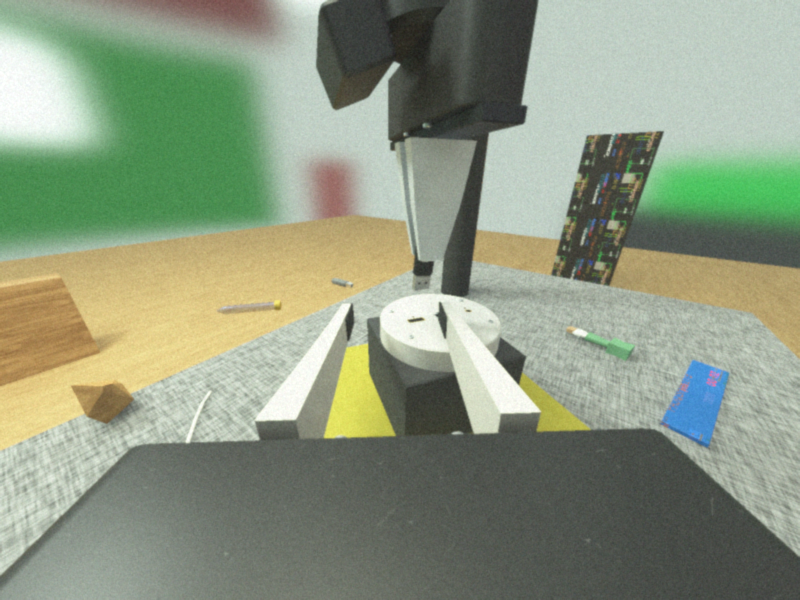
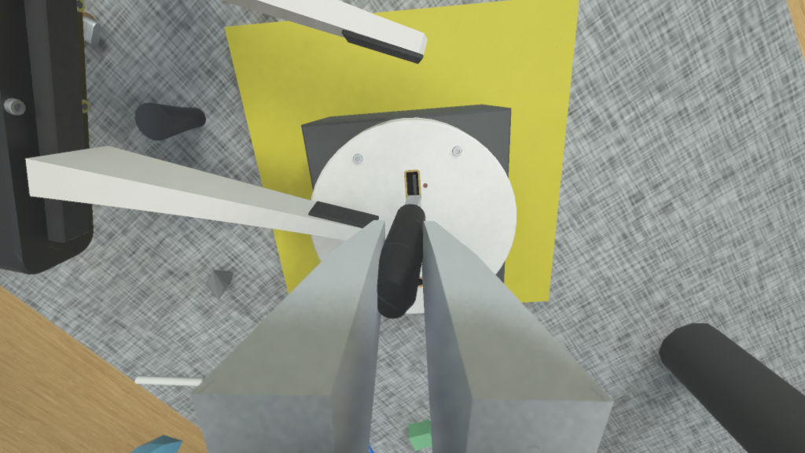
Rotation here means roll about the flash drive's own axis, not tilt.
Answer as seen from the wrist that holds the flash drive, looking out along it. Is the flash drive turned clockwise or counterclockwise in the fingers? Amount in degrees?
5° counterclockwise

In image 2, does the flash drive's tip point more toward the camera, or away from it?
away
